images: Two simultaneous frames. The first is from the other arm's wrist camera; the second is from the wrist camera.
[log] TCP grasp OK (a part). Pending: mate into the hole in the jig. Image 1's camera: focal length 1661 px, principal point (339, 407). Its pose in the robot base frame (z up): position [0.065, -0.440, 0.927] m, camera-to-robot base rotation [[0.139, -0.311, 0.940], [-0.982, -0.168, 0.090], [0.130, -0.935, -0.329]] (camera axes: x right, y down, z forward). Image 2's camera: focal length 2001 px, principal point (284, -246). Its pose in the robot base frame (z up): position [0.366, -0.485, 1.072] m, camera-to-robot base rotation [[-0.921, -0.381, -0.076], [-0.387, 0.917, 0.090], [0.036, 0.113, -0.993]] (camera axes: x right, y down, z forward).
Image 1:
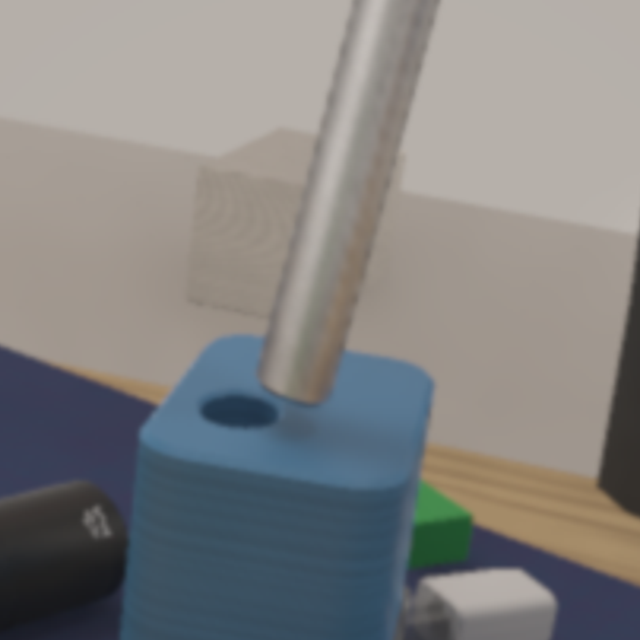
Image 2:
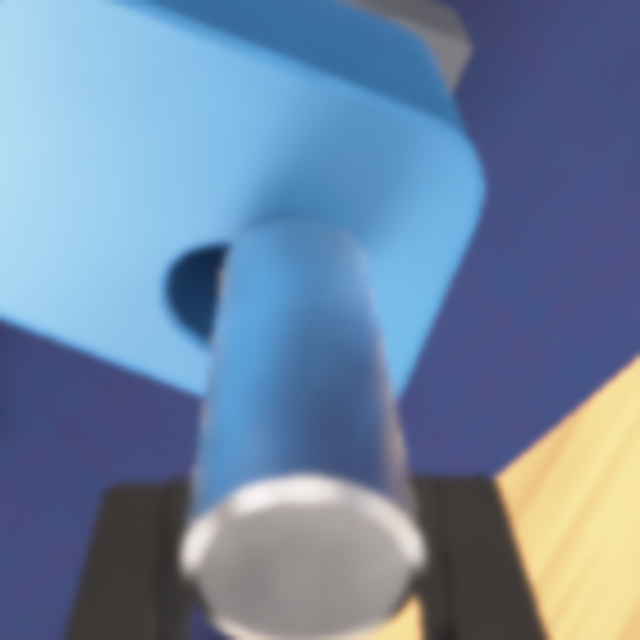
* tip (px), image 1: (291, 391)
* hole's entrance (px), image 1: (240, 408)
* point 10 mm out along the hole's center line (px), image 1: (247, 352)
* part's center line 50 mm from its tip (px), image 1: (371, 93)
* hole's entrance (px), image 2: (237, 302)
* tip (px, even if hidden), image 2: (296, 267)
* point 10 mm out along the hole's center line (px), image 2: (238, 334)
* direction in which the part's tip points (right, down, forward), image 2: [0.00, 0.03, 1.00]
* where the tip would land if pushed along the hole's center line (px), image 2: (294, 250)
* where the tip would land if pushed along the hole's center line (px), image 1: (287, 424)
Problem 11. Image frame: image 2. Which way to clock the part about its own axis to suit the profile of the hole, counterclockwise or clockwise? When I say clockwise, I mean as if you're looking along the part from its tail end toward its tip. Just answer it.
clockwise
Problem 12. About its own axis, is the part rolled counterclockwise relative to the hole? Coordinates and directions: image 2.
yes
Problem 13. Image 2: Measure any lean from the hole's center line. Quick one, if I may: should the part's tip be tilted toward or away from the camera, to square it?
Toward
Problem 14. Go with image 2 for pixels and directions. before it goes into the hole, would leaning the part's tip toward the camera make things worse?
no
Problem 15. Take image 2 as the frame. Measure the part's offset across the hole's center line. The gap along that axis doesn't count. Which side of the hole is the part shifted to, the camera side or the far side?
The camera side, 6 mm.
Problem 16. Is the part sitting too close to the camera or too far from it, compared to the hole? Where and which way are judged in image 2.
Too close
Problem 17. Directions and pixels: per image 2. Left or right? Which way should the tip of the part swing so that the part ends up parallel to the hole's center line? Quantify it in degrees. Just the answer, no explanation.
left, 1°
